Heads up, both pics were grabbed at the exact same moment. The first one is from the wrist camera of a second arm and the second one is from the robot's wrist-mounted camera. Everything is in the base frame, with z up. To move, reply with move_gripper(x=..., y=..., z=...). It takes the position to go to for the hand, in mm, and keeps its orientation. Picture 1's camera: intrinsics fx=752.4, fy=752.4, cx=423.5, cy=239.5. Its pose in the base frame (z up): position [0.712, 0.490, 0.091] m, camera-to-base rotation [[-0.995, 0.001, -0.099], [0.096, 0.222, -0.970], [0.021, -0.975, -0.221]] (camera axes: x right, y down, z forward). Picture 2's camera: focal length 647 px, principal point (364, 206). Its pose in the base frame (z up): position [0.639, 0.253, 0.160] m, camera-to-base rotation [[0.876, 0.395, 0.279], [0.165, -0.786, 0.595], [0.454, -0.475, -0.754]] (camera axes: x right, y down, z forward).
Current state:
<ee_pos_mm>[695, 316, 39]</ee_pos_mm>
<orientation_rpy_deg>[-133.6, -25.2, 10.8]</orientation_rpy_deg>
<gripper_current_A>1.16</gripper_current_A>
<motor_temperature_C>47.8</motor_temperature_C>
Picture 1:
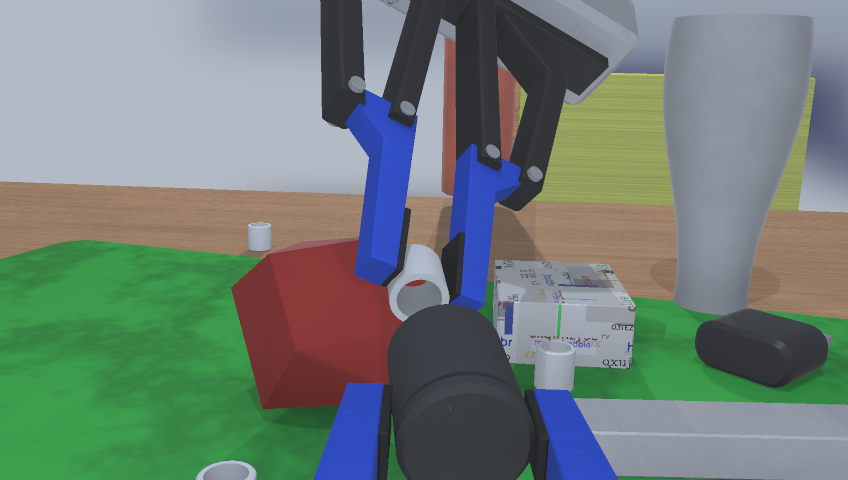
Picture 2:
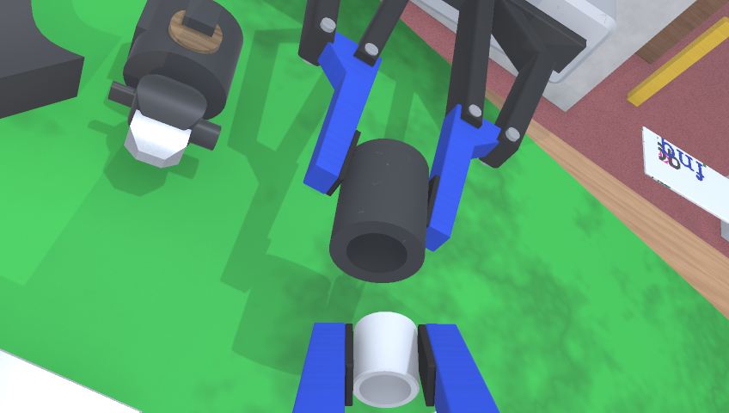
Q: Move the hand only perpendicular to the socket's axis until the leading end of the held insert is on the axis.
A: move_gripper(x=692, y=316, z=37)
